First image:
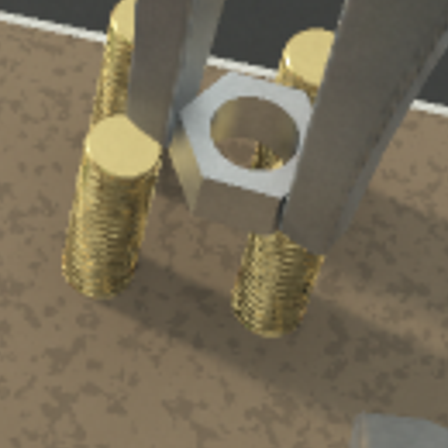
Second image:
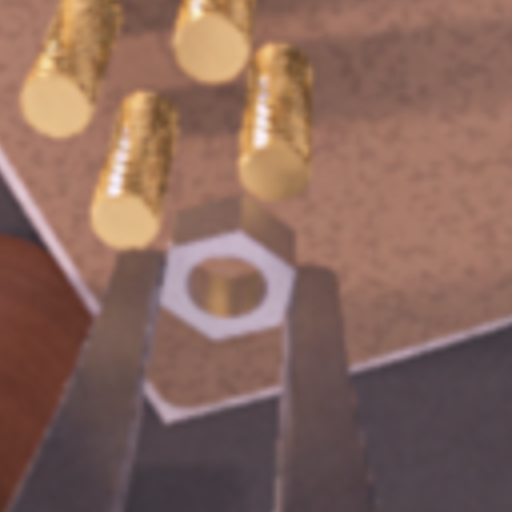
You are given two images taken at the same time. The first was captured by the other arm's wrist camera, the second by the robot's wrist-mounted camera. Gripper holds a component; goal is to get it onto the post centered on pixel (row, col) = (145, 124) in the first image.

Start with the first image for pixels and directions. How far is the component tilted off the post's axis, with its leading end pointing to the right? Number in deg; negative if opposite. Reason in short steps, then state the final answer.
Leading end at [243, 174]
10 mm back along its center line: [256, 125]
If it were straight, that would be at [256, 125]
The difference has a component of 0.0 px to the right
At about 8.63 px/mm, that's 0.0 / 8.63 = 0.0 mm
Its tail end leans asin(0.0 / 10) = 0° that way
Answer: 0

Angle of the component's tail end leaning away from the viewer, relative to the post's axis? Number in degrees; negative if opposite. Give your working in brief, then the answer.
Leading end at [243, 174]
10 mm back along its center line: [256, 125]
If it were straight, that would be at [256, 125]
The difference has a component of 0.0 px toward the viewer
At about 6.82 px/mm, that's 0.0 / 6.82 = 0.0 mm
Its tail end leans asin(0.0 / 10) = 0° that way
Answer: 0

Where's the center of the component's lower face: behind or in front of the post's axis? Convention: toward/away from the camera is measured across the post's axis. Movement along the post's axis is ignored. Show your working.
The first image: leading end at [243, 174], post at [124, 145]
The second image: leading end at [230, 246], post at [124, 223]
Let g be the gap along the axis, d the offset away from the first image's camera, and s the offset to the right in the first image
s ≈ 14.9 mm
In the first image it looks -0.1 mm out along the axis: 0.59 g + 0.81 d - 0.04 s = -0.1
In the second image it looks -0.1 mm out along the axis: 0.62 g - 0.65 d - 0.44 s = -0.1
Solving: g = 6.3 mm, d = -4.0 mm
Answer: in front

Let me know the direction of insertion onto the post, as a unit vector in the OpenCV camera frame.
[-0.07, 0.69, 0.72]

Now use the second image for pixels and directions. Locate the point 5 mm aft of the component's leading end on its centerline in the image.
[228, 270]

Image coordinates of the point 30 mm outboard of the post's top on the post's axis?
[89, 373]

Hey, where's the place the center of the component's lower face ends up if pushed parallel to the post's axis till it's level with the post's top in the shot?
[233, 219]

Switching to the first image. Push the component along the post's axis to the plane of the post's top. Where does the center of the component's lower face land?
[235, 202]
